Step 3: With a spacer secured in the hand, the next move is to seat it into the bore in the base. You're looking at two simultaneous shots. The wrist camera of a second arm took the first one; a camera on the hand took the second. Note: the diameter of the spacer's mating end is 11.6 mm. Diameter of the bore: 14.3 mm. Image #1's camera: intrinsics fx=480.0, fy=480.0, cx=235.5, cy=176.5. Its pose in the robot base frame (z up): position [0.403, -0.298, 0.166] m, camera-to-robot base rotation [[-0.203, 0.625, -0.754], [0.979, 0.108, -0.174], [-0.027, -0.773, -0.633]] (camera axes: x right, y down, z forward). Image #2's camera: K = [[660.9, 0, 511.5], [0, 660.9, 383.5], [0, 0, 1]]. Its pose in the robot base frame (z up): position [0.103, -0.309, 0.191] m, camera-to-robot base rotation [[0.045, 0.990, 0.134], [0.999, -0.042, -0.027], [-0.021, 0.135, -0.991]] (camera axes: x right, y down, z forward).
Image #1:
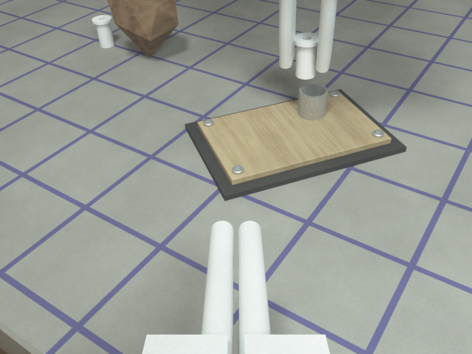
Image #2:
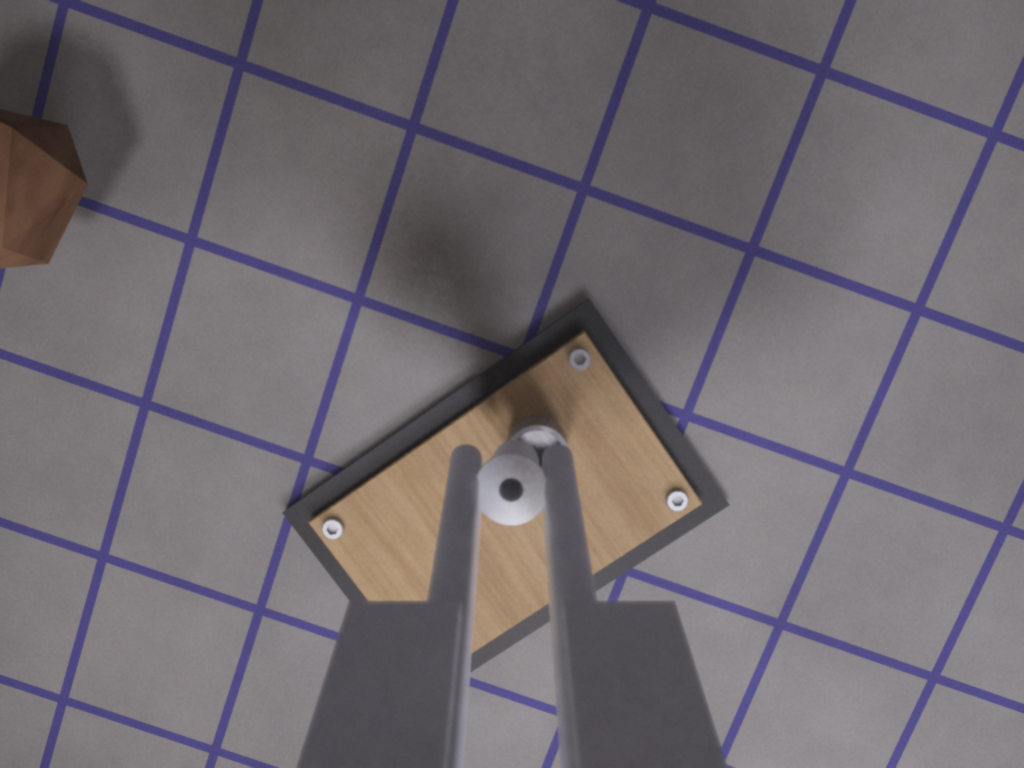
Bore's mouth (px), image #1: (313, 90)
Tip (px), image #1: (305, 74)
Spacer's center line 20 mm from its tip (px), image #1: (306, 42)
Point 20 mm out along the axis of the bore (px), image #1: (316, 59)
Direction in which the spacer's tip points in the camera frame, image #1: [0.05, 0.77, 0.63]
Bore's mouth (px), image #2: (537, 457)
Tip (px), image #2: (515, 462)
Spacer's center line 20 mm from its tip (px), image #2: (511, 486)
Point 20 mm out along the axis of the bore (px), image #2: (538, 478)
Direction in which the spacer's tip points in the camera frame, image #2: [0.05, -0.14, 0.99]
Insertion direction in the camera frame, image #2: [0.02, -0.13, 0.99]
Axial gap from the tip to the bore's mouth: 9.2 mm
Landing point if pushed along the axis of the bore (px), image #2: (516, 453)
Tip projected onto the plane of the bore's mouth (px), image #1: (304, 88)

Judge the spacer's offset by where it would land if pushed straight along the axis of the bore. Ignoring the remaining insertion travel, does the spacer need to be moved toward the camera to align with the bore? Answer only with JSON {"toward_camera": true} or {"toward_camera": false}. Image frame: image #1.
{"toward_camera": true}

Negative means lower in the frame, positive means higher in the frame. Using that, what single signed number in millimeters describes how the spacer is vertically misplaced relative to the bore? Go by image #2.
+1.0 mm

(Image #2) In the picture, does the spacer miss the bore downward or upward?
It misses upward in the picture.
